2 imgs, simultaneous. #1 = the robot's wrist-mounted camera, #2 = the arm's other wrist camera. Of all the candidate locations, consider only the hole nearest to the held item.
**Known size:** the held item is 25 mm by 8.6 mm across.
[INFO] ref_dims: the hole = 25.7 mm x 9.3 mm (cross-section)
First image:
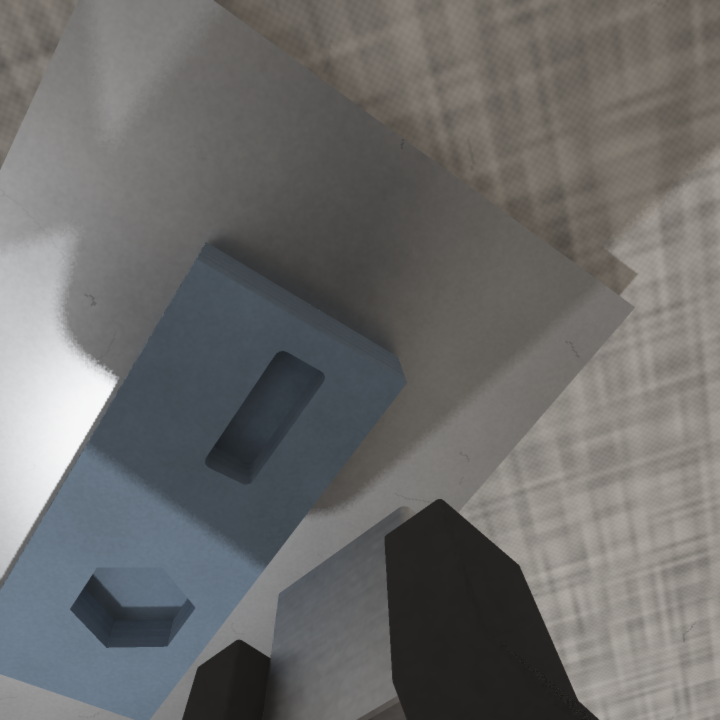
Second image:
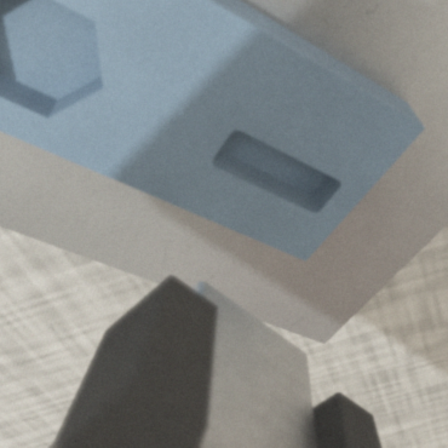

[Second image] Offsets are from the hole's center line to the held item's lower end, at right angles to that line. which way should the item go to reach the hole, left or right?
right
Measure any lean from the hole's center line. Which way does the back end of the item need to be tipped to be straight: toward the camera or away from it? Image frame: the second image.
The back end needs to be tipped away from the camera.
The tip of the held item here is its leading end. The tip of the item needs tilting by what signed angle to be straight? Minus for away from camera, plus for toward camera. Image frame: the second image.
+5°
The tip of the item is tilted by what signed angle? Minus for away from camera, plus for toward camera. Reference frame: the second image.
-5°
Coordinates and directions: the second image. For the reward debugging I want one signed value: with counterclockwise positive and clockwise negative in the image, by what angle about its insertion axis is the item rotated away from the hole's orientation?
-12°
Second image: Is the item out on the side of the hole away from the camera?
Yes
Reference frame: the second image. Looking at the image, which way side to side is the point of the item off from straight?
Right
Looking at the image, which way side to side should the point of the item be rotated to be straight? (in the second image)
Left
